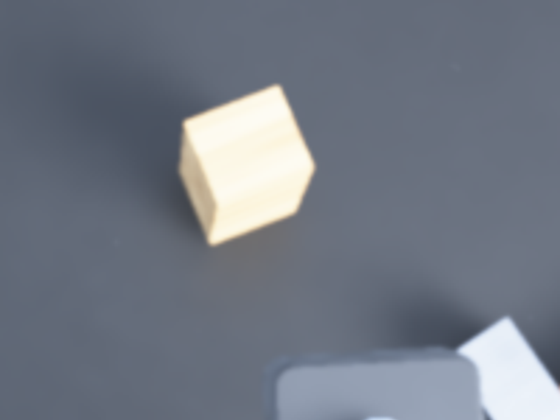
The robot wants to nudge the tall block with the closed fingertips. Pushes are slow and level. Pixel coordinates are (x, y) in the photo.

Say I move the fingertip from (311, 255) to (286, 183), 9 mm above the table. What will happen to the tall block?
It slides, and turns counterclockwise by about 20° (seen from above).
